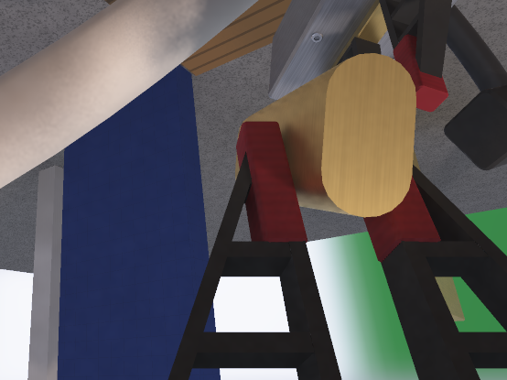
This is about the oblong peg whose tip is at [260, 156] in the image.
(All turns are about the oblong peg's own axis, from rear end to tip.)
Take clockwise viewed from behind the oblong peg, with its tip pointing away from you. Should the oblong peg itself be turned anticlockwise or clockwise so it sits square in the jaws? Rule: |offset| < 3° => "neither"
Anticlockwise
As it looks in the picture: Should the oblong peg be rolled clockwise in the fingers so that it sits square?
No
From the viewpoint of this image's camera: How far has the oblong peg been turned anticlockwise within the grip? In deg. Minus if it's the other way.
-4
